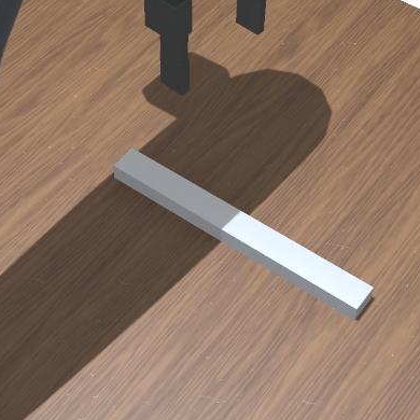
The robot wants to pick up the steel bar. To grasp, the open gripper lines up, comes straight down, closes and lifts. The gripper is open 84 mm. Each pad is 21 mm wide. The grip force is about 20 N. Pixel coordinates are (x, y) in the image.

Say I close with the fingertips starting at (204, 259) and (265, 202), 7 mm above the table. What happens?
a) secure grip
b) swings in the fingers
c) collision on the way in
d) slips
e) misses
a
